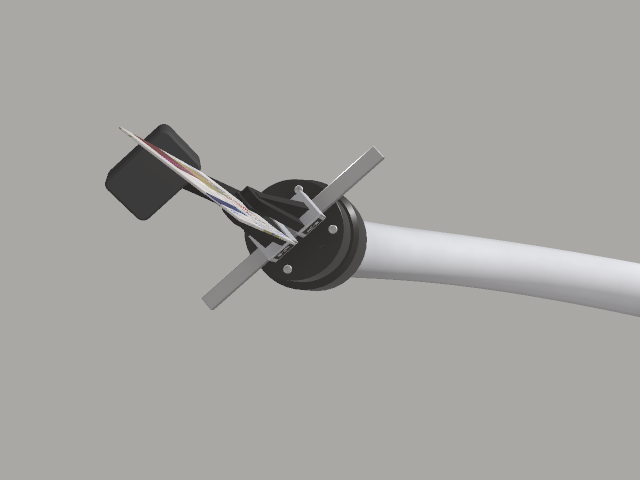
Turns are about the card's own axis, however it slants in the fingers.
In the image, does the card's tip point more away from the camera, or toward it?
toward
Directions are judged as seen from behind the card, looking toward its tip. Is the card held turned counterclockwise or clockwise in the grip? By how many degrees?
clockwise, 12.3°
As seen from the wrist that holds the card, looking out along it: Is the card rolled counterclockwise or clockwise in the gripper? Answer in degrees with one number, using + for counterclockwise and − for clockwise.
-12.3
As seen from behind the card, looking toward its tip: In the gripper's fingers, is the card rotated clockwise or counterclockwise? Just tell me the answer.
clockwise
